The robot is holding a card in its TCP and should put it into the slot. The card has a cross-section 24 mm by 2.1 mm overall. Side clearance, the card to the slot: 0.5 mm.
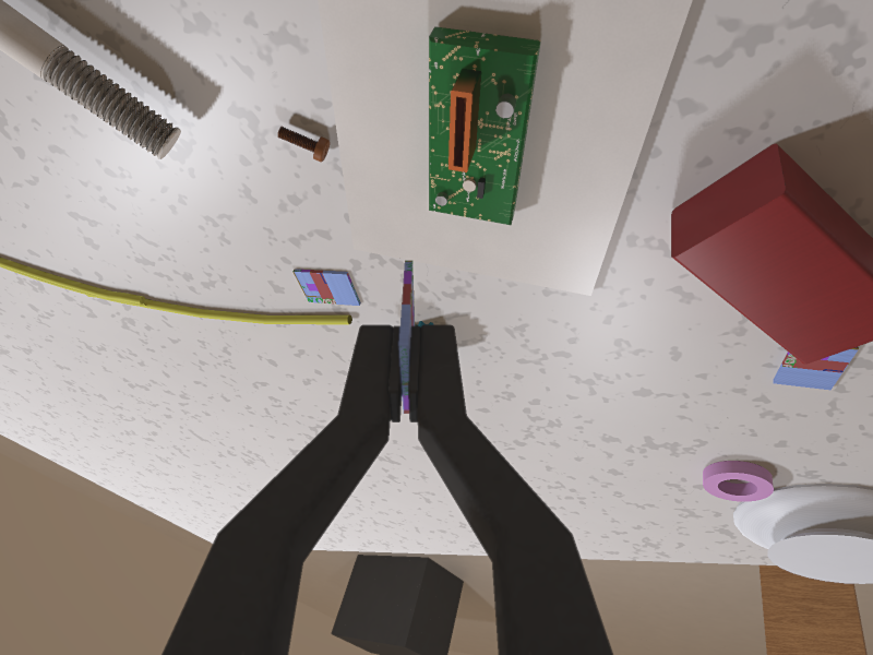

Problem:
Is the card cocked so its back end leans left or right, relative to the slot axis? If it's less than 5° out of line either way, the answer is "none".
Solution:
right
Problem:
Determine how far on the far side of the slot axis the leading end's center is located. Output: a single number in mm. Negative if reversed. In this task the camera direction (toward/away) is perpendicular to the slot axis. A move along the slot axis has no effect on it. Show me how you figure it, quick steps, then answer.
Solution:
Leading end at [410, 295], slot at [459, 133]
Gap along the axis ≈ 59.4 mm
Pushed straight in, it lands at [459, 168]
Its miss has a component of 31.5 px away from the camera
Scale that way ≈ 2.55 px/mm
Offset = 31.5 / 2.55 = 12.4 mm
Answer: 12.4
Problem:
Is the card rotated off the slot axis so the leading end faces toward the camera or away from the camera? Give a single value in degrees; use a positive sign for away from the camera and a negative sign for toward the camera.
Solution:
13
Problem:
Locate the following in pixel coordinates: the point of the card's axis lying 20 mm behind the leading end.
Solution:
[407, 346]
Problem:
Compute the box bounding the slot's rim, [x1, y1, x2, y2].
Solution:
[453, 96, 466, 167]
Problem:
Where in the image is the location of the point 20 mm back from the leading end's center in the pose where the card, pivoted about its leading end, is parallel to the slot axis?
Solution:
[388, 352]
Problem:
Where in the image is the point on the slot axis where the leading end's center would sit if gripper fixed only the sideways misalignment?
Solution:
[406, 261]
